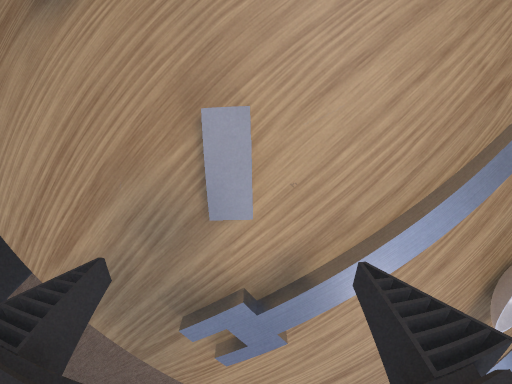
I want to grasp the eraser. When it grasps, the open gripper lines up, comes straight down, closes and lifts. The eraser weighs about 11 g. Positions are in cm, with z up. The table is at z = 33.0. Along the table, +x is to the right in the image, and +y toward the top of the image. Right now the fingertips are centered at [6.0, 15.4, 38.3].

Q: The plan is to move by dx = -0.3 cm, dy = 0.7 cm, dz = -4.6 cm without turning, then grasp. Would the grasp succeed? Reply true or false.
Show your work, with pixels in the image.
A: Open fingertips: [139, 209] and [321, 210]
Their height above the table: 0.7 cm
Way in: clear.
The fingers overlap it by 0.5 cm from their tips.
Width at the pads: 2.1 cm
Once gripped, the pads press on it head-on.
Weight: about 11 g
Center of mass: [229, 163], 2.4 cm horizontally from the middle of where it's gripped
The pads can hold that.
Answer: true

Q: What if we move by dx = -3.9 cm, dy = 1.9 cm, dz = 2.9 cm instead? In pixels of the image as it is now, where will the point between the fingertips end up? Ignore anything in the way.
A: [75, 277]

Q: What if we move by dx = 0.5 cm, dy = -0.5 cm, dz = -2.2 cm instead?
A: [242, 256]
